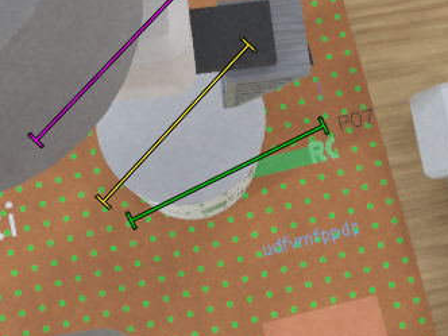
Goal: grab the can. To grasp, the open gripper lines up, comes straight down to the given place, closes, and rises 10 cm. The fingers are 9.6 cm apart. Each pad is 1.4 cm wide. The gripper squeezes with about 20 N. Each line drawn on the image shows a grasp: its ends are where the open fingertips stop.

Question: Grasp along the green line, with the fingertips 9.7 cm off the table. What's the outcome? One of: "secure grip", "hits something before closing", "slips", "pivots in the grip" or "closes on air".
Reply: slips
